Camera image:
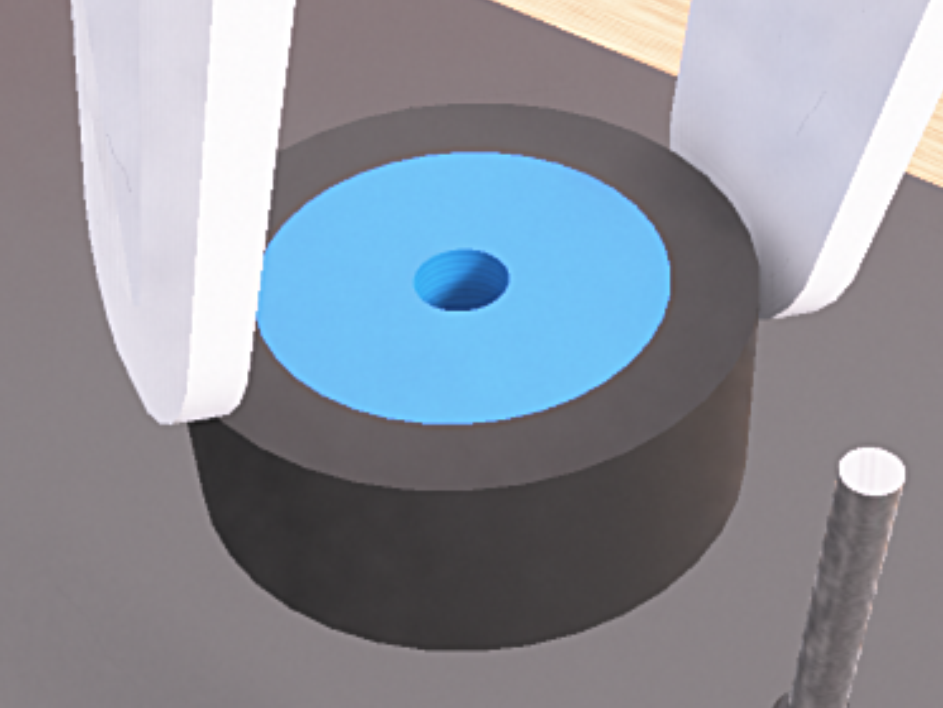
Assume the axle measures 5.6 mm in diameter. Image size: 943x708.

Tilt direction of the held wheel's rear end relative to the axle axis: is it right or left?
left
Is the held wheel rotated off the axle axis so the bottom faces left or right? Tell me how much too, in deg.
right, 3°
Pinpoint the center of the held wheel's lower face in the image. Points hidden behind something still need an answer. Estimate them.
[472, 452]
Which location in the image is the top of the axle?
[872, 471]
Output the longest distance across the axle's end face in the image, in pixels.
67 px
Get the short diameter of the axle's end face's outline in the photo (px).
47 px
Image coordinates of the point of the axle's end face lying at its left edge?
[839, 467]
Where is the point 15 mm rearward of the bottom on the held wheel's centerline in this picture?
[463, 309]
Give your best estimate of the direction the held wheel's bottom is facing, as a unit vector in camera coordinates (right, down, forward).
[0.04, 0.58, 0.81]
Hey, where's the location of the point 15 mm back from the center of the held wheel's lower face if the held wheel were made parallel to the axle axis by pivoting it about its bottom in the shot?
[473, 312]
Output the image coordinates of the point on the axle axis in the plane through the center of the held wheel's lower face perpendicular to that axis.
[875, 456]
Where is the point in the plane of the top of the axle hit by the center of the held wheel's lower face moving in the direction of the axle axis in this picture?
[472, 468]
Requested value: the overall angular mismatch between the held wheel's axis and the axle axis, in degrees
3°
